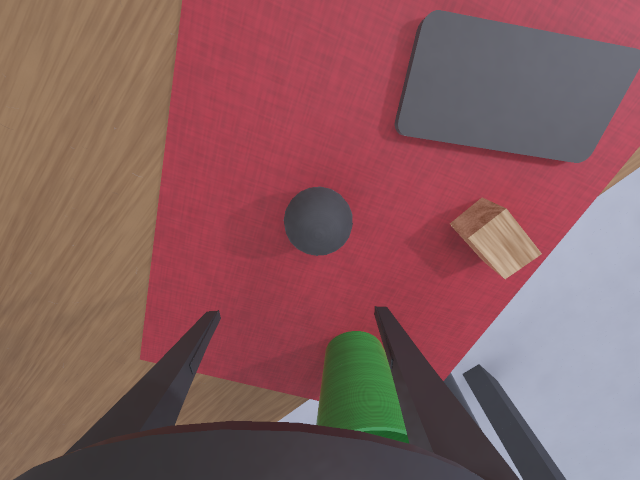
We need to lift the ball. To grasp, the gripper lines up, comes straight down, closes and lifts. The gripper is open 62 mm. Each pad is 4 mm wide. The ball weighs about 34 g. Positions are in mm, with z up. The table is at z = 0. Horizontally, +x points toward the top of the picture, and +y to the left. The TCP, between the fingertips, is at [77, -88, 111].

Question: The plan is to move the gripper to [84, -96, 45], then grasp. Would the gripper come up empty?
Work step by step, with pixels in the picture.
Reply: Open fingertips: [267, 233] and [366, 230]
Their height above the table: 45 mm
Way in: clear.
The fingers overlap it by 3 mm from their tips.
They meet a corner or a slope.
That's too steep for friction to hold.
Answer: Yes

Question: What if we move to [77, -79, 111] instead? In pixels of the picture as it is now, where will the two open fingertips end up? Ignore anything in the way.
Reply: [197, 314] and [351, 310]

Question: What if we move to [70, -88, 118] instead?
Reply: [217, 338] and [376, 334]

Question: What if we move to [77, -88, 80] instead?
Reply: [240, 273] and [362, 269]

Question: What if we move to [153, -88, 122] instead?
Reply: [155, 95] and [410, 88]
